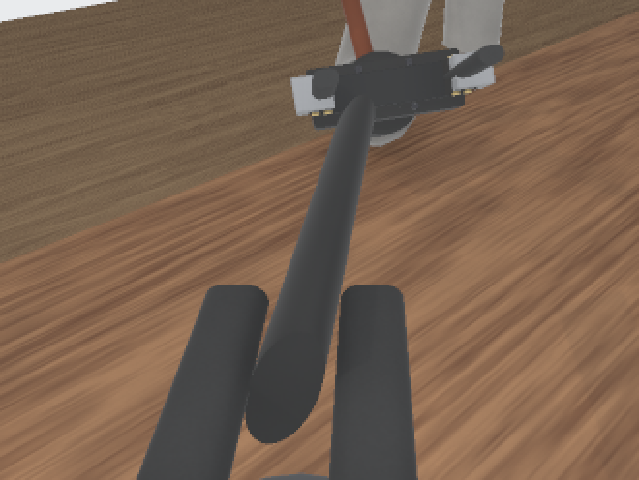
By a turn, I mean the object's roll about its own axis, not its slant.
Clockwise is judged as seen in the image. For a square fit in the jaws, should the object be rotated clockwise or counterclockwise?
counterclockwise
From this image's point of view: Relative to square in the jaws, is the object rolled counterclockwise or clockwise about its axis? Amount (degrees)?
20° clockwise
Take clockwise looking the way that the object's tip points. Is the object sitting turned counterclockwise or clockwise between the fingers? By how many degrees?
20° clockwise
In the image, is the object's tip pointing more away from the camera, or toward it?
away
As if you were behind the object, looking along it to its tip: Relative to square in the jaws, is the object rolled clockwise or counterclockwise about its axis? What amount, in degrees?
20° clockwise
